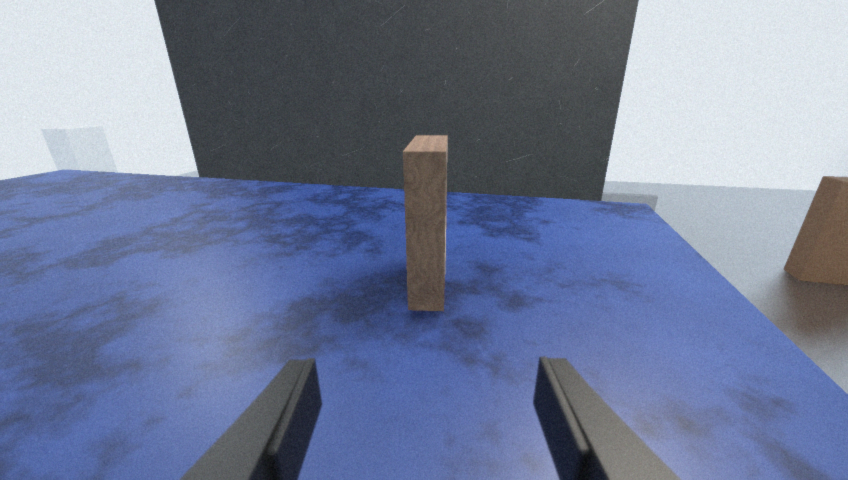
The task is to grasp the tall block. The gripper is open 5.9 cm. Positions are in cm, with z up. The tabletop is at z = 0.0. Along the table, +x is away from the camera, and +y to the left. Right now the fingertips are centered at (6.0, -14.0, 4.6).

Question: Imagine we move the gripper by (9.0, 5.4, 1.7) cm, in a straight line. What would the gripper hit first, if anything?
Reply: Nothing

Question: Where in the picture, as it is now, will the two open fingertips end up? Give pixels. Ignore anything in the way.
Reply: (254, 216) and (375, 215)

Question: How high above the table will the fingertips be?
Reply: 6.3 cm
